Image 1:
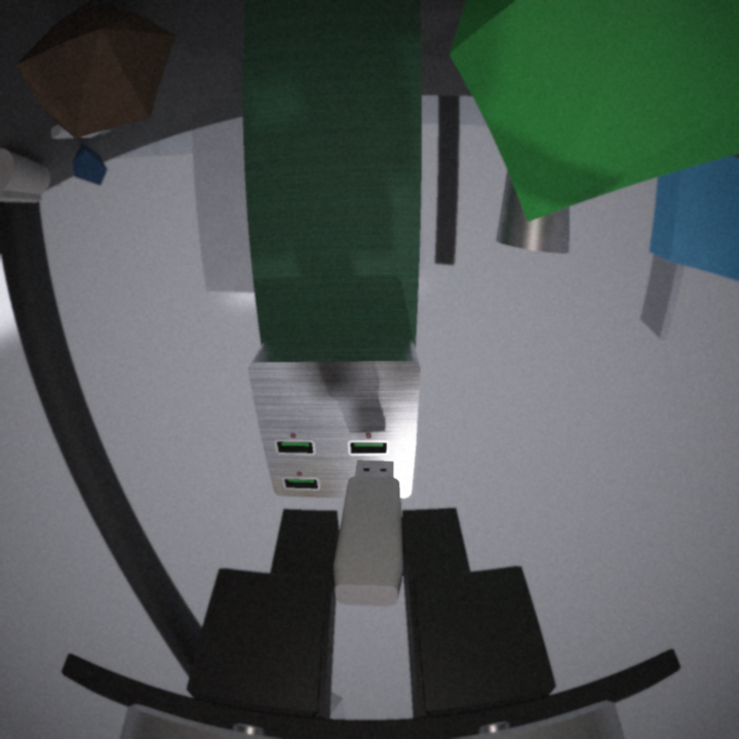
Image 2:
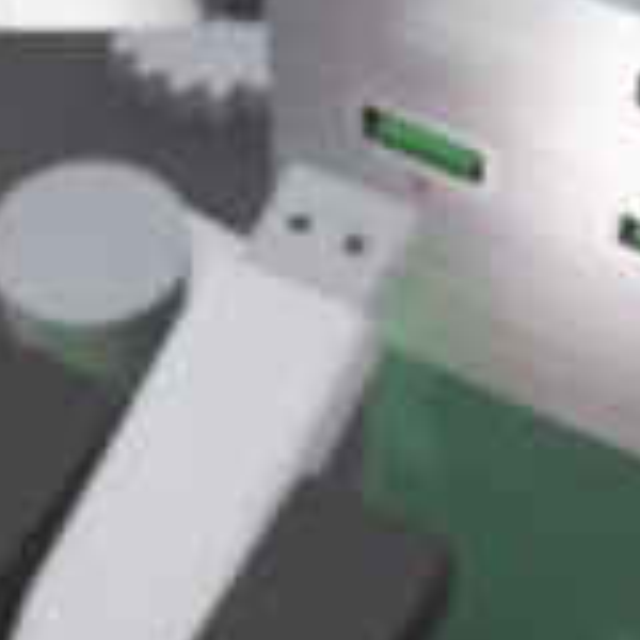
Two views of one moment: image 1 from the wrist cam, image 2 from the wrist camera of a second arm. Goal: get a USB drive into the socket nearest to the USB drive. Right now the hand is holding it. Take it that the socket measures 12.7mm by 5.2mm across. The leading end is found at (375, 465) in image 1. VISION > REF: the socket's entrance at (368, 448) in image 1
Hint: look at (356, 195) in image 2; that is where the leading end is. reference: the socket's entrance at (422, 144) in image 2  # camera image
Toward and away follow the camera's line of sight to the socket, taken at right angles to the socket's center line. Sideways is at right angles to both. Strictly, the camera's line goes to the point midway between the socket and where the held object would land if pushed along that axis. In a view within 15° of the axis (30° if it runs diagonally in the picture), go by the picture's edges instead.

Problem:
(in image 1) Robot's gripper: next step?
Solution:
Swing the USB drive's tail end 3.0° right and 8.7° to the far side, pivoting on its leading end. Move the USB drive 2.1 mm left and 0.6 mm to the near side. Then push it straight in.
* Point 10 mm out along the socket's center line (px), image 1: (368, 467)
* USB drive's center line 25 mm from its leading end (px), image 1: (372, 516)
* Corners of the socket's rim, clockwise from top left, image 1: (350, 442), (387, 442), (387, 453), (350, 453)
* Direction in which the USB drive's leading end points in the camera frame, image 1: [0.05, -0.33, 0.94]
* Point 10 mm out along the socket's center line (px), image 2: (369, 221)
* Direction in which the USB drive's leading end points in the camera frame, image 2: [0.39, -0.85, 0.36]
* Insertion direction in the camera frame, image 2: [0.44, -0.76, 0.48]
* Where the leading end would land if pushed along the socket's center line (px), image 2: (401, 131)
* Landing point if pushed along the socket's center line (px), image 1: (375, 449)
